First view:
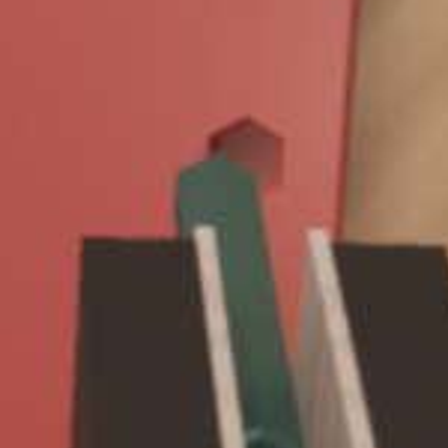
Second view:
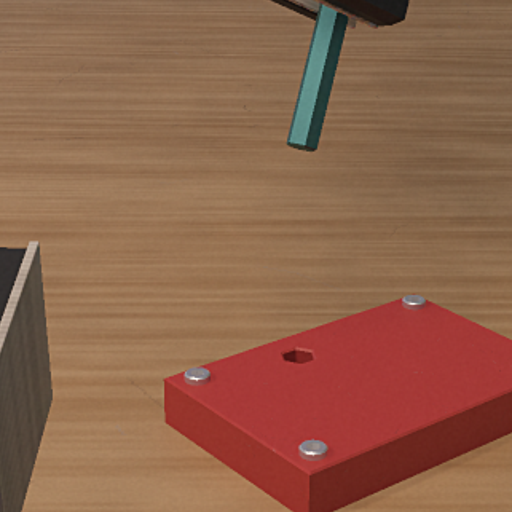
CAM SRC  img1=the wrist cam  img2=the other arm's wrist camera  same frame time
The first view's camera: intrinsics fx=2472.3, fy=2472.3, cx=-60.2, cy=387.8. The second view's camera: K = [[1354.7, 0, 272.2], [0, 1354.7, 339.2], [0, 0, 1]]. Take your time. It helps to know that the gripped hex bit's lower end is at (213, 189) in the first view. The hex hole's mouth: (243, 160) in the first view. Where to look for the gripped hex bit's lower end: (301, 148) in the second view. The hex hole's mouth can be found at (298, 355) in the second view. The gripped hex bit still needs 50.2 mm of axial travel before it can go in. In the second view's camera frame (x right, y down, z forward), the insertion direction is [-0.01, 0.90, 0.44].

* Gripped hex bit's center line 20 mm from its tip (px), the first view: (232, 319)
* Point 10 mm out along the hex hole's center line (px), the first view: (234, 163)
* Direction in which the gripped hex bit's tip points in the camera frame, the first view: [0.02, -0.54, 0.84]
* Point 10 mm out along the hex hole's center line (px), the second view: (299, 316)
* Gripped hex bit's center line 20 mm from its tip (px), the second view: (322, 60)
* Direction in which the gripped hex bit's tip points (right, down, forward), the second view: [-0.23, 0.97, 0.01]
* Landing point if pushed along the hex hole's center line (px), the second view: (296, 351)
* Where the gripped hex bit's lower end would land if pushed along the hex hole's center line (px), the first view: (263, 172)
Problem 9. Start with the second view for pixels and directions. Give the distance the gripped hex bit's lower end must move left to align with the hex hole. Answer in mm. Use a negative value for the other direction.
-0.5
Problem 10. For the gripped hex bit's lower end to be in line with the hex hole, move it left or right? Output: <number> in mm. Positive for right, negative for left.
+0.5
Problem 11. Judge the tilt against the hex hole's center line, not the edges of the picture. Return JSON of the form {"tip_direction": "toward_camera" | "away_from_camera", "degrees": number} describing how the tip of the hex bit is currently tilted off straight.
{"tip_direction": "toward_camera", "degrees": 25}
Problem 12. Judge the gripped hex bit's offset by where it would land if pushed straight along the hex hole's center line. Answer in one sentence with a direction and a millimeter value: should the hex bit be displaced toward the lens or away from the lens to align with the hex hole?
It should be displaced 2.2 mm toward the lens.
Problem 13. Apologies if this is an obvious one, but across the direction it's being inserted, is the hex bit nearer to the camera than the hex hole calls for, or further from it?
further
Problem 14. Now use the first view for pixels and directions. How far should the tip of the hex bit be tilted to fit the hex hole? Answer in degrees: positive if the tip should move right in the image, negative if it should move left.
+9°
